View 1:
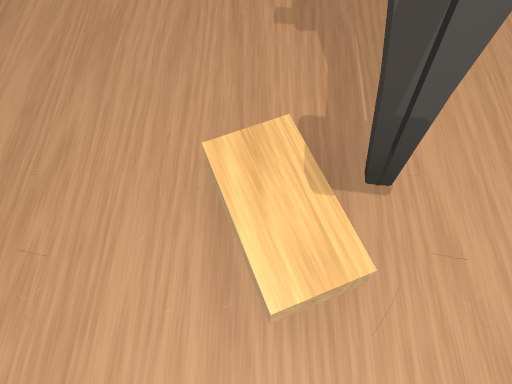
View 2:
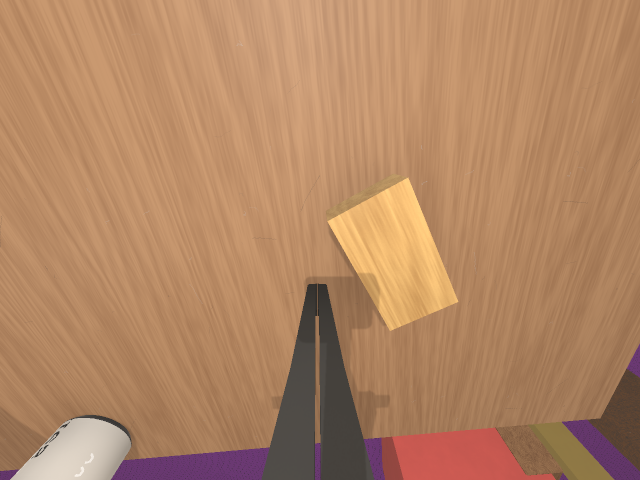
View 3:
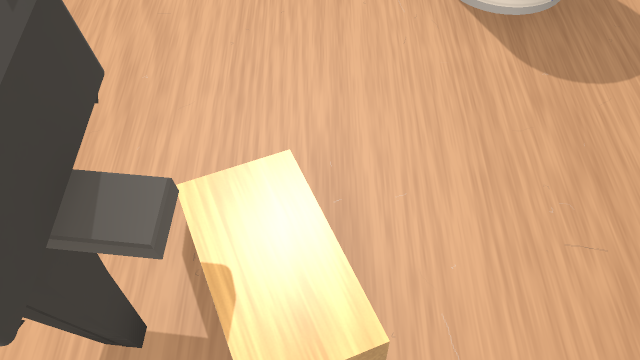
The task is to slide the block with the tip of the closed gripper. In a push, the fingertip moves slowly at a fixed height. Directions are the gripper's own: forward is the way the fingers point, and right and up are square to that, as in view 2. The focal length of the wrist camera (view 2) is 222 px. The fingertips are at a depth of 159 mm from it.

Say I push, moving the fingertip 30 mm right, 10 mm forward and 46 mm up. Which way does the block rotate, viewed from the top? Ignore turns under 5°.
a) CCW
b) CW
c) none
b
